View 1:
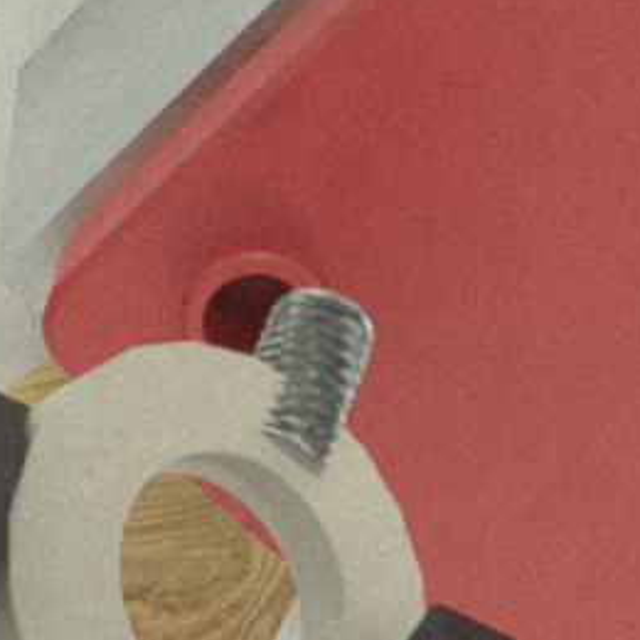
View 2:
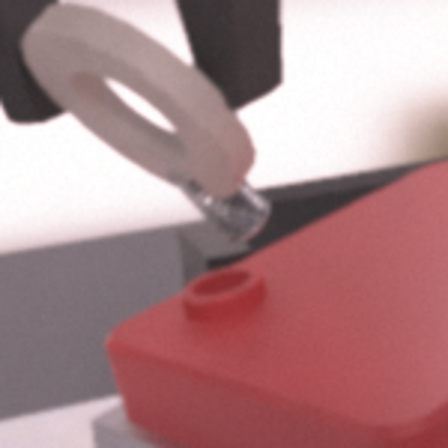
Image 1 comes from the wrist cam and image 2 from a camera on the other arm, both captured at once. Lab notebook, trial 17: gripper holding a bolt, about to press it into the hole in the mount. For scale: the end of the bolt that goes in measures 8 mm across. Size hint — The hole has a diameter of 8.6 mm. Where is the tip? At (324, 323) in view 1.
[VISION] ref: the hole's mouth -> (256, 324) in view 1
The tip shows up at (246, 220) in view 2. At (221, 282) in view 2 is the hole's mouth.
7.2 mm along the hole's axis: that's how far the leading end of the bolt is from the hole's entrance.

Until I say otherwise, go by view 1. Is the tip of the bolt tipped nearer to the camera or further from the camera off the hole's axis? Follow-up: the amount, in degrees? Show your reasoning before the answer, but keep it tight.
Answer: Tip at (324, 323)
20 mm back along its center line: (240, 536)
If it were straight, that would be at (336, 448)
The difference has a component of 103.9 px further from the camera
At about 13.47 px/mm, that's 103.9 / 13.47 = 7.7 mm
Its tail end leans asin(7.7 / 20) = 23° that way, so its tip points nearer to the camera
Final answer: 23° nearer

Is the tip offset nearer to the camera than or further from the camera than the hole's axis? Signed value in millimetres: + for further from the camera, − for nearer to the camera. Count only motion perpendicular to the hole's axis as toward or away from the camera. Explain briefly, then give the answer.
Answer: View 1: tip at (324, 323), hole at (256, 324)
View 2: tip at (246, 220), hole at (221, 282)
Let g be the gap along the axis, d the offset away from view 1's camera, and s the offset to the right in view 1
s ≈ 5.2 mm
In view 1 it looks -0.1 mm out along the axis: 0.39 g + 0.92 d - 0.05 s = -0.1
In view 2 it looks 7.4 mm out along the axis: 0.94 g - 0.33 d - 0.07 s = 7.4
Solving: g = 7.2 mm, d = -2.9 mm
Final answer: -2.9

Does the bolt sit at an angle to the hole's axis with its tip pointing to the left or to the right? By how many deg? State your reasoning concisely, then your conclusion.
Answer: Tip at (324, 323)
20 mm back along its center line: (240, 536)
If it were straight, that would be at (336, 448)
The difference has a component of 100.0 px to the left
At about 15.43 px/mm, that's 100.0 / 15.43 = 6.5 mm
Its tail end leans asin(6.5 / 20) = 19° that way, so its tip points to the right
Final answer: 19° right

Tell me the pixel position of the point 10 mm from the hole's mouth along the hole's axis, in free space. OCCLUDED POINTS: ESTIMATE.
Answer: (256, 378)

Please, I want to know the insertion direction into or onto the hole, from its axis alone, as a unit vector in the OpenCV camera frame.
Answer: [-0.07, -0.46, 0.89]

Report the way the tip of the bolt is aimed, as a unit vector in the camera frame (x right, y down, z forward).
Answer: [0.26, -0.75, 0.60]

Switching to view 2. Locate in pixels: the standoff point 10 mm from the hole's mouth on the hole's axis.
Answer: (203, 217)

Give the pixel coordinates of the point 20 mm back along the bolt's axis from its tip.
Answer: (162, 130)

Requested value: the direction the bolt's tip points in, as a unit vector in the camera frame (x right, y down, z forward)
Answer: [0.46, 0.67, 0.58]

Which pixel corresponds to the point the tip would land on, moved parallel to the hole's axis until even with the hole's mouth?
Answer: (258, 267)

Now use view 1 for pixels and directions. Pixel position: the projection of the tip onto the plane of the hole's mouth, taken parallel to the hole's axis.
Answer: (321, 287)

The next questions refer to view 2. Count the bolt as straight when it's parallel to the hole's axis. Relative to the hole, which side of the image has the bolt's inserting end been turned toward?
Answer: Right
